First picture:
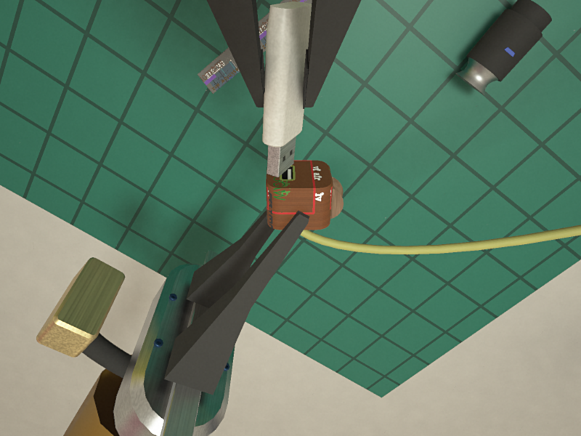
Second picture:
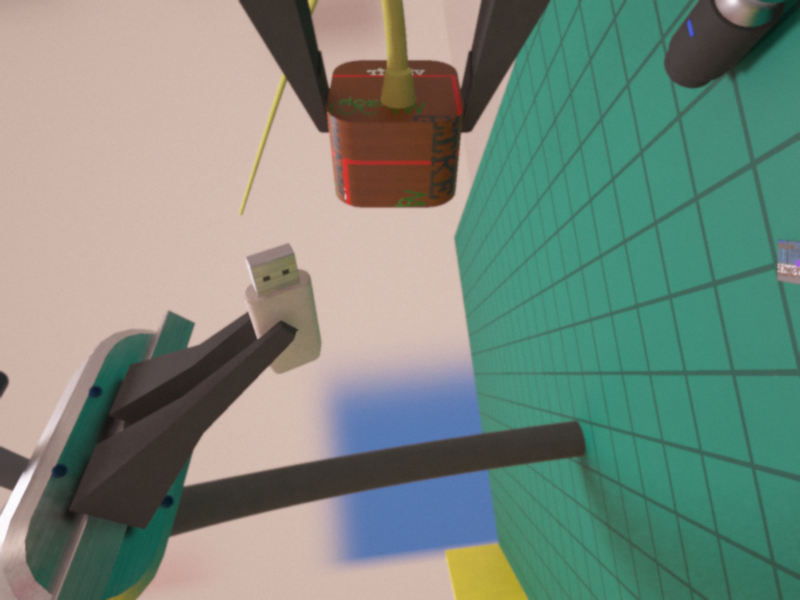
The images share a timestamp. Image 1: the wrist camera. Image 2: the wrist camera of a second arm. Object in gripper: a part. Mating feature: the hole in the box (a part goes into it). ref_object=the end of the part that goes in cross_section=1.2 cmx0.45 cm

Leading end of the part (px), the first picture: (280, 168)
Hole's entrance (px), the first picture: (287, 172)
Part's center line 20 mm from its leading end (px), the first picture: (284, 112)
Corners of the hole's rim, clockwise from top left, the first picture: (282, 166), (292, 166), (293, 179), (281, 179)
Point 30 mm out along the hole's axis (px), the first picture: (287, 106)
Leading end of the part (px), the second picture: (269, 254)
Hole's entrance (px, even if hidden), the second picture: (398, 185)
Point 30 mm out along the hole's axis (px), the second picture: (398, 277)
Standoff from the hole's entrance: 19 mm
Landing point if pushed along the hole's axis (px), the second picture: (254, 192)
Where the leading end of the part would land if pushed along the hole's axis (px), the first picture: (281, 214)
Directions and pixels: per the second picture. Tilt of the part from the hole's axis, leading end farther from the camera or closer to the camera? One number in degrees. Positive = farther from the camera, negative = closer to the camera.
-4.3
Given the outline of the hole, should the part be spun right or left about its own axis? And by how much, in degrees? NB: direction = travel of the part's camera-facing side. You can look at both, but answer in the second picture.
26.8° left
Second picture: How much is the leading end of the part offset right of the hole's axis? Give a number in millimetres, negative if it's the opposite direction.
-33
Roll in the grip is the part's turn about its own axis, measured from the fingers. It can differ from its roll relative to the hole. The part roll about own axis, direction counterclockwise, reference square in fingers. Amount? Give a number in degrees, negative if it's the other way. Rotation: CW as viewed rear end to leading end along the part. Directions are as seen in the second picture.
-26.8
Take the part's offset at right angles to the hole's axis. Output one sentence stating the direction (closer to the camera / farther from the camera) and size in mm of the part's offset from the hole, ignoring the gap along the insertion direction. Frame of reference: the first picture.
The part is 33 mm closer to the camera.
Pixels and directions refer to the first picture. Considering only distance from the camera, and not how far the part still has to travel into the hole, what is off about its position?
It is too close to the camera
